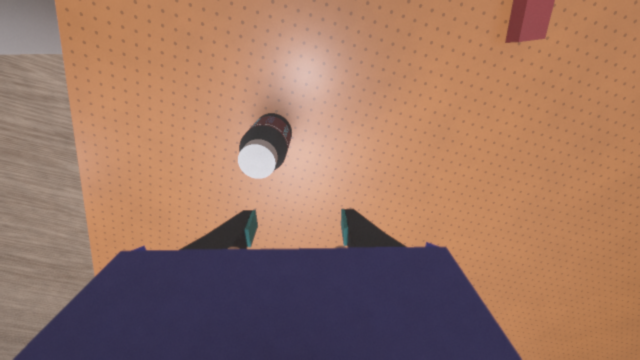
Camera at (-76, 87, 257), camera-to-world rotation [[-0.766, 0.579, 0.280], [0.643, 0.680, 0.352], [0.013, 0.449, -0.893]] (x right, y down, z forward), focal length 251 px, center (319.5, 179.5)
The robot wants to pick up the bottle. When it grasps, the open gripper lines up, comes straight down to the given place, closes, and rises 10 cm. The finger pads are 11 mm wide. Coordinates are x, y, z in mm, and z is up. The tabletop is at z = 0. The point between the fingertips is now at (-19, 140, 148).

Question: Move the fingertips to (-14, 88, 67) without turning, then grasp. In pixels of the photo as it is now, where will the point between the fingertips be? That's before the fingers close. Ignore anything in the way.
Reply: (254, 114)

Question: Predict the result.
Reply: The fingers miss it, and close on air.

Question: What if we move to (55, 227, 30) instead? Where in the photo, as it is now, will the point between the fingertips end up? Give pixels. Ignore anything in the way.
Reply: (309, 240)

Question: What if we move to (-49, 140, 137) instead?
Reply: (342, 174)
